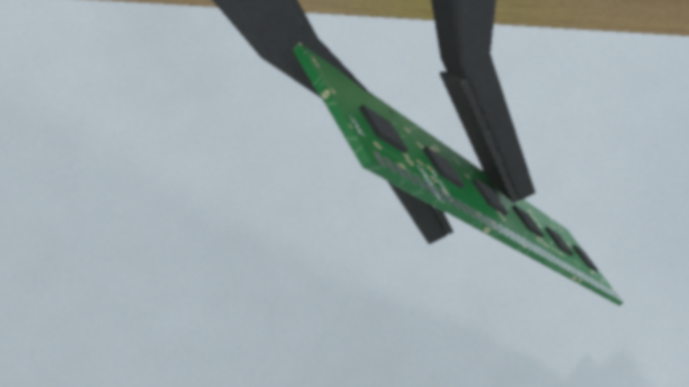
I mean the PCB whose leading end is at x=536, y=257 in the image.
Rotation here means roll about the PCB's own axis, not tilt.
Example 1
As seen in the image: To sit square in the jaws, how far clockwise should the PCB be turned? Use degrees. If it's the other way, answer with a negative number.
27.2
